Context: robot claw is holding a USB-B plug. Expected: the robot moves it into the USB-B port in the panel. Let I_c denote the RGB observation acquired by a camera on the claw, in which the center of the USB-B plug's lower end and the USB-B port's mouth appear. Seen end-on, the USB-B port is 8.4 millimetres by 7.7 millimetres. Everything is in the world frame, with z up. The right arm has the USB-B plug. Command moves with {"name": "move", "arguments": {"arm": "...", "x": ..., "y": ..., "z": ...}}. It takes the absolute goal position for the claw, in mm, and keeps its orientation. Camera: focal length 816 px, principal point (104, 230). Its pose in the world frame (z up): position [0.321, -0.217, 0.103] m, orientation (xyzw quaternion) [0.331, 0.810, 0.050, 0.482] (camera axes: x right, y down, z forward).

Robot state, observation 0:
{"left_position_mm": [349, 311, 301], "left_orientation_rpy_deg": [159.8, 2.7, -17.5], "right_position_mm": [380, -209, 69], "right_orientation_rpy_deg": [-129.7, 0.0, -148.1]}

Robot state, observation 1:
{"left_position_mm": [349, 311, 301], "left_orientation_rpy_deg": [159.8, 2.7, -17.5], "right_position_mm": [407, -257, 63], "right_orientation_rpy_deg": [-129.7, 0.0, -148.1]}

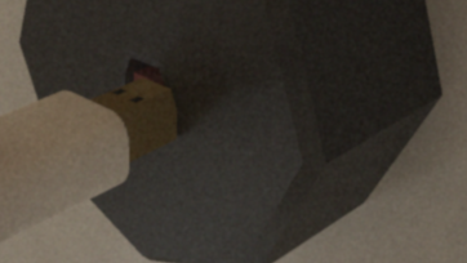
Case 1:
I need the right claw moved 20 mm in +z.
{"name": "move", "arguments": {"arm": "right", "x": 407, "y": -257, "z": 83}}
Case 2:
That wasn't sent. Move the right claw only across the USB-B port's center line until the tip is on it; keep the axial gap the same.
{"name": "move", "arguments": {"arm": "right", "x": 407, "y": -260, "z": 63}}
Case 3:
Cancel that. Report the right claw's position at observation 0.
[380, -209, 69]
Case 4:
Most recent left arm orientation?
[159.8, 2.7, -17.5]
